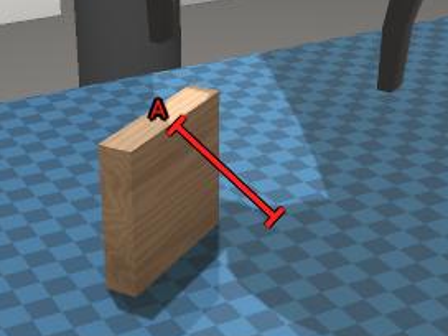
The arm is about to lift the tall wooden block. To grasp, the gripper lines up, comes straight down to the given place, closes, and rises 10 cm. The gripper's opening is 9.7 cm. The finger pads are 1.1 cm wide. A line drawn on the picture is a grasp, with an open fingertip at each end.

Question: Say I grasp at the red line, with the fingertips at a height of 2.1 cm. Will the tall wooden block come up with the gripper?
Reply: No
